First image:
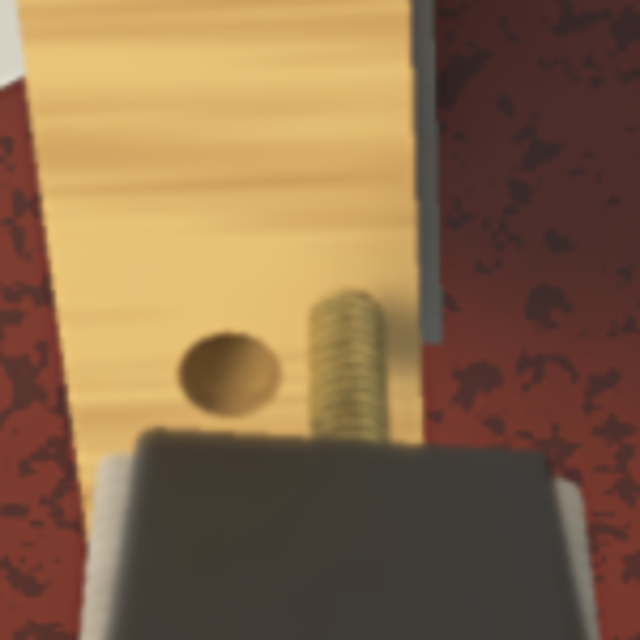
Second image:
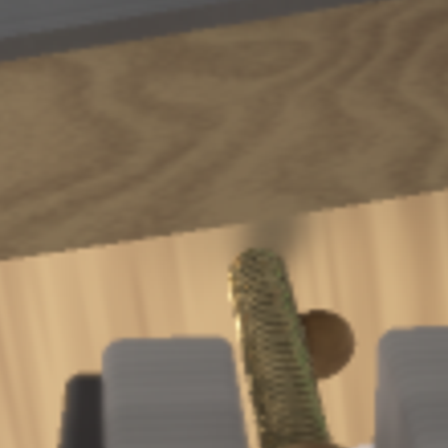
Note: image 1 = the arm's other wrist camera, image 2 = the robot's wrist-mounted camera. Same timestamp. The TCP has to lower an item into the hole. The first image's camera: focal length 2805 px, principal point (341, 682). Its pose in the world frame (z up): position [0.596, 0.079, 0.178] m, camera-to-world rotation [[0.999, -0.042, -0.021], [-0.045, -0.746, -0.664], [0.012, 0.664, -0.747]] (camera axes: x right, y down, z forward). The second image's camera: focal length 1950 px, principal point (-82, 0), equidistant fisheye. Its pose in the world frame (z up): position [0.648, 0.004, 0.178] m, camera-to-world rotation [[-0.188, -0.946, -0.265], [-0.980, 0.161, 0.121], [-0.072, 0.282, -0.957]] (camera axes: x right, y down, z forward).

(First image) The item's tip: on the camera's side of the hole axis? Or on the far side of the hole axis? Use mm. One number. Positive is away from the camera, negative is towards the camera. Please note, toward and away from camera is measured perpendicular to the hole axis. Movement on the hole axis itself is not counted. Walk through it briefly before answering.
The first image: tip at (345, 318), hole at (230, 375)
The second image: tip at (257, 273), hole at (315, 345)
Let g be the gap along the axis, d the offset away from the first image's camera, and s the offset to the right in the first image
s ≈ 5.8 mm
In the first image it looks -3.0 mm out along the axis: 0.58 g + 0.81 d - 0.03 s = -3.0
In the second image it looks -2.5 mm across the axis (right is positive): 0.98 d + 0.17 s = -2.5
Solving: g = 0.1 mm, d = -3.6 mm
Final answer: -3.6
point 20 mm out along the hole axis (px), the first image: (222, 633)
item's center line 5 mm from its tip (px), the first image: (347, 377)
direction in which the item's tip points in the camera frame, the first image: [-0.01, -0.67, 0.74]
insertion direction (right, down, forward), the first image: [-0.01, -0.66, 0.75]
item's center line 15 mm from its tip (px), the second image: (281, 379)
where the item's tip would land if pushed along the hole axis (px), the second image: (256, 272)
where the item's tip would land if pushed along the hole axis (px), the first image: (345, 316)
